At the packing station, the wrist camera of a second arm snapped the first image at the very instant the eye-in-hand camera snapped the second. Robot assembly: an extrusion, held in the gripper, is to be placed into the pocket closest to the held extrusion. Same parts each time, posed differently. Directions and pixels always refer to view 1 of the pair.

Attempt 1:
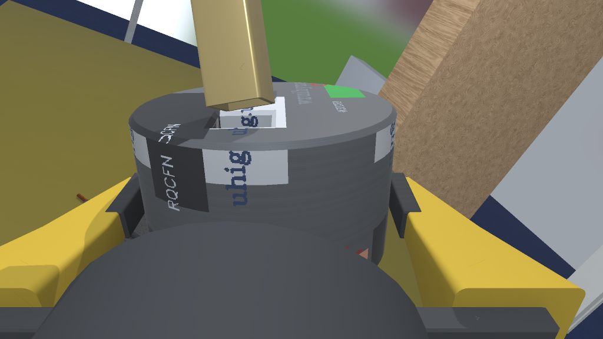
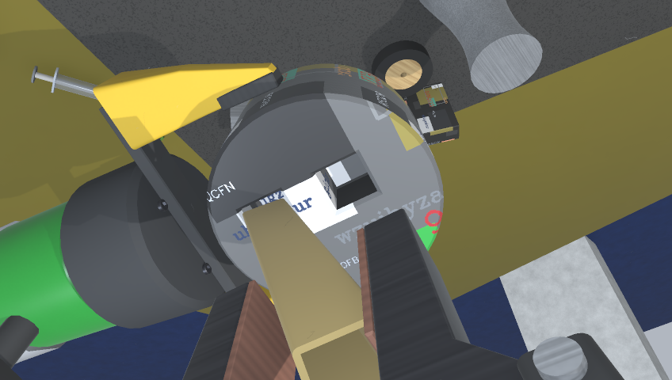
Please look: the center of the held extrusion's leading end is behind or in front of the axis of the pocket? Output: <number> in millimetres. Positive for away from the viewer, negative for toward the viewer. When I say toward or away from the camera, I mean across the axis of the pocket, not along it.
-0.2
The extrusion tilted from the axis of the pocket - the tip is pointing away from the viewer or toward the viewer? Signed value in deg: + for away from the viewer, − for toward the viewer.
-21.2
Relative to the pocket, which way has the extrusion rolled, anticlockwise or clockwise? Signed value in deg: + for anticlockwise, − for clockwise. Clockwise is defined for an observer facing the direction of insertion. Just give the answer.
-12.2
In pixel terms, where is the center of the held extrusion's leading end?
(242, 104)
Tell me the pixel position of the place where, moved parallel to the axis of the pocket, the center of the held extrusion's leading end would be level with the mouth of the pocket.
(243, 118)
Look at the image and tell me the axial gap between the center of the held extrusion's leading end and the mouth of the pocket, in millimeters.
3.8 mm

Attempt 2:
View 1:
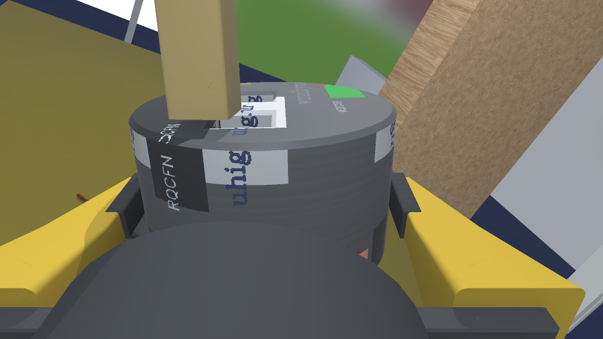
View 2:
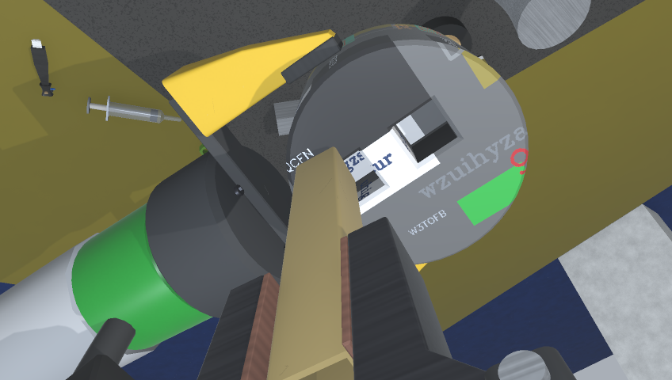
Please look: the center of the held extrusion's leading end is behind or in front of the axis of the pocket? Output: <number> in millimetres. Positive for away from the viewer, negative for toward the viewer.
-3.8
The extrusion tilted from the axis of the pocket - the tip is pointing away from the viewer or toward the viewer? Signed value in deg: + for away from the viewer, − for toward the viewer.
-2.8
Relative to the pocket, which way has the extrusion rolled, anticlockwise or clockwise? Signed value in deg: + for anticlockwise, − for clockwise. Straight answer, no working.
-7.6
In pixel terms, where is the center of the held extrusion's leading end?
(207, 113)
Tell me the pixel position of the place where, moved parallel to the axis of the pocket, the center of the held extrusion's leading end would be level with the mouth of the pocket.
(208, 124)
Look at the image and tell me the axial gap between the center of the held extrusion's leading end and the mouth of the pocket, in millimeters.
2.8 mm
